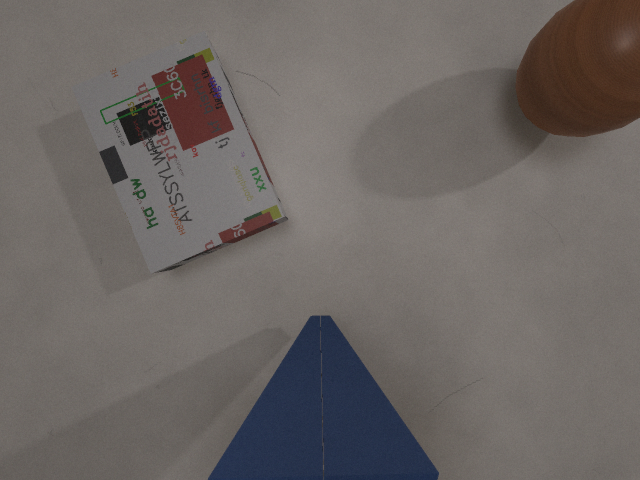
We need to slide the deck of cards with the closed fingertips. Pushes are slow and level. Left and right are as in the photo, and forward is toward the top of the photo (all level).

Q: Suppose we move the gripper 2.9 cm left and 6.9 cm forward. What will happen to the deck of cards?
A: It slides, and turns counterclockwise by about 15° (seen from above).

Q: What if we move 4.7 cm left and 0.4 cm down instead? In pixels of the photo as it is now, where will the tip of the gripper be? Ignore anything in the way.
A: [225, 318]

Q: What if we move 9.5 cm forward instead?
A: [320, 124]

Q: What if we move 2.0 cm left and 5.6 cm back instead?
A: [277, 437]
